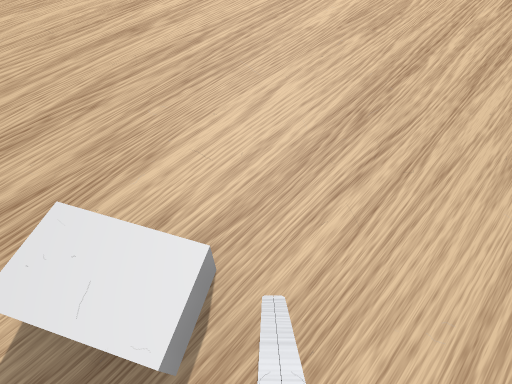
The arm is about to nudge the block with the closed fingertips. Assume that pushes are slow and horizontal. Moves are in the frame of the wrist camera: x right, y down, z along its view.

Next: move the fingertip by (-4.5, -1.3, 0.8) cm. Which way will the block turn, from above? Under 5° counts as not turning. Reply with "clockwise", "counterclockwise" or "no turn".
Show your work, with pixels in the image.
The push goes from (272, 300) to (184, 269).
In the image, it goes mostly left.
The center of mass is at (113, 284).
The push's line passes above the center of mass.
Pushing left, above the center of mass, turns it counterclockwise.
Answer: counterclockwise
